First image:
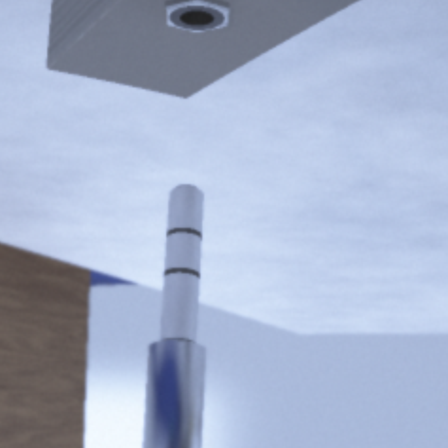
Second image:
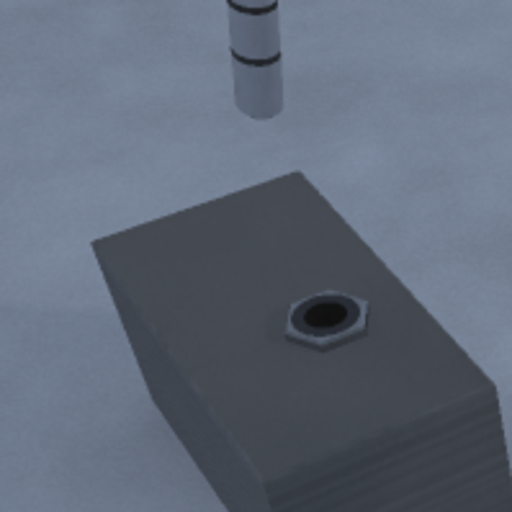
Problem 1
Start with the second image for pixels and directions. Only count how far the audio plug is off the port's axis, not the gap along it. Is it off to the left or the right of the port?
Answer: left
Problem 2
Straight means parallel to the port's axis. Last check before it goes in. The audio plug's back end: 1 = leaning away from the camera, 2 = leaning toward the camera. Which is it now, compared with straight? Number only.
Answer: 2
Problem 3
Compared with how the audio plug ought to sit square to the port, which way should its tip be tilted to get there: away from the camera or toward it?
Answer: Toward it
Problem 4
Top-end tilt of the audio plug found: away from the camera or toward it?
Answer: The top end is tilted 7° toward the camera.
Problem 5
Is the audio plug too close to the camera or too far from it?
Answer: Too far
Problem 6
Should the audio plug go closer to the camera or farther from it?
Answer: Closer
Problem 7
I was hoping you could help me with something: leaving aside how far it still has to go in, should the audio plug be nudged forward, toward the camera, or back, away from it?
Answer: forward
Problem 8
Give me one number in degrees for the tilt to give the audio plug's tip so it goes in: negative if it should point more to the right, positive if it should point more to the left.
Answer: -9°
